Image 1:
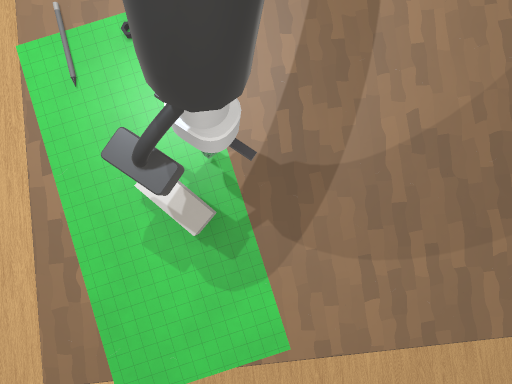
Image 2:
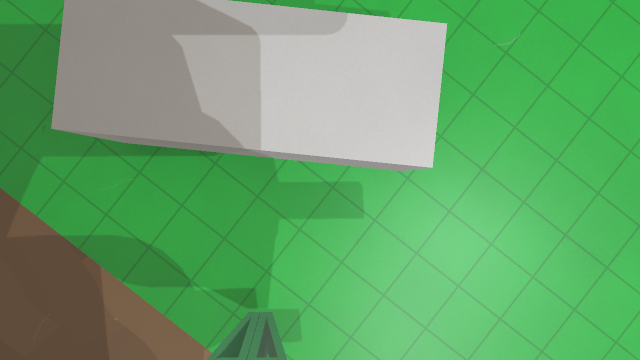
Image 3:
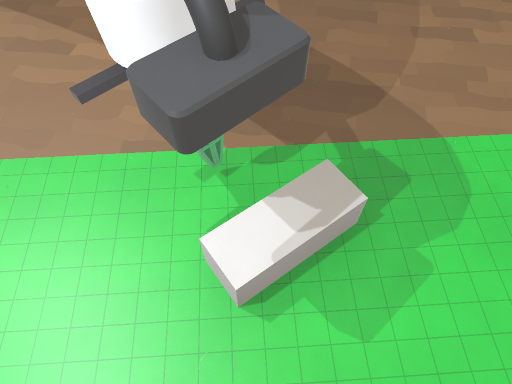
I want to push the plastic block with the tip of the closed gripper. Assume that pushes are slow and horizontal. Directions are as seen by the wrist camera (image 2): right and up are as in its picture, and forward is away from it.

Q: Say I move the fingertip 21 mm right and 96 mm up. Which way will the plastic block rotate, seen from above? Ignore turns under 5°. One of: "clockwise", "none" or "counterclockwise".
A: counterclockwise
